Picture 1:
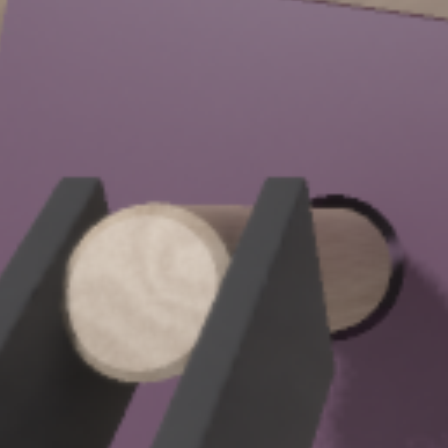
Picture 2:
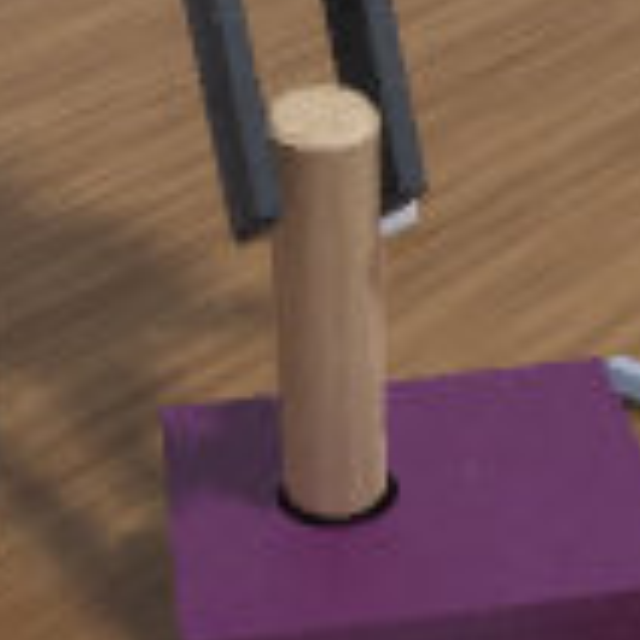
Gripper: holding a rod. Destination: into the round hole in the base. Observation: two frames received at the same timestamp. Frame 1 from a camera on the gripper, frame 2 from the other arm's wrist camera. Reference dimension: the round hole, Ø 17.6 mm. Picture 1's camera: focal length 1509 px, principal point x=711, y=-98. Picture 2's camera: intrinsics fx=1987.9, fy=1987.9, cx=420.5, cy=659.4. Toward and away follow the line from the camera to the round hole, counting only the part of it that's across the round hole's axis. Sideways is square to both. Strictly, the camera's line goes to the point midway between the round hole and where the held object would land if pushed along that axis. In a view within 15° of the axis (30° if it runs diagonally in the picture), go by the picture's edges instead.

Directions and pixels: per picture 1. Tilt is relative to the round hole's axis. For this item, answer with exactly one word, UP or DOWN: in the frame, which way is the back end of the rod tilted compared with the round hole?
UP

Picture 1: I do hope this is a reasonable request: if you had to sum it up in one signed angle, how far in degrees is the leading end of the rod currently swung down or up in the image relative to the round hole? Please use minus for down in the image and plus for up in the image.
-6°
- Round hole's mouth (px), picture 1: x=332, y=267
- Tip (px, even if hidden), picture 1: x=333, y=268
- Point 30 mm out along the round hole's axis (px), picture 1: x=258, y=312
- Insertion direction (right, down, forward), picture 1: [0.00, 0.09, 1.00]
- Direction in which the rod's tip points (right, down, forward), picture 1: [0.01, 0.20, 0.98]
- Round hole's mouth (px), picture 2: x=338, y=493
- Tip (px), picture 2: x=335, y=488
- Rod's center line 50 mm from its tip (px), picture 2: x=323, y=185
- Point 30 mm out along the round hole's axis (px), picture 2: x=322, y=308
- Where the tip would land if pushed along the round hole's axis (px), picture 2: x=336, y=493
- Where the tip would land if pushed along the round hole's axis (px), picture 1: x=335, y=267
